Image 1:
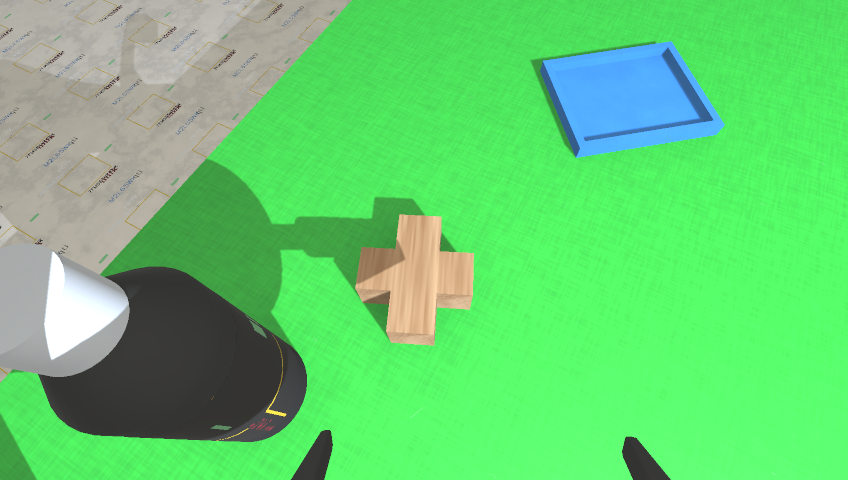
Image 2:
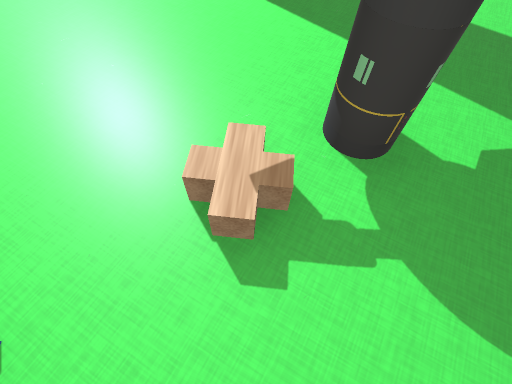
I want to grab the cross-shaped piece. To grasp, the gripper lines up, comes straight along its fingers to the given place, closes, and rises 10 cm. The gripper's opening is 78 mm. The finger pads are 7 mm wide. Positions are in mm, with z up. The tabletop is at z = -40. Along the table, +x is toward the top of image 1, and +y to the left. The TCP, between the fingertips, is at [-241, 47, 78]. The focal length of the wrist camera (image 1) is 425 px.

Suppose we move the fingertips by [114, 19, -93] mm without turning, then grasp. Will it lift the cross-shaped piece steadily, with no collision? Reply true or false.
true
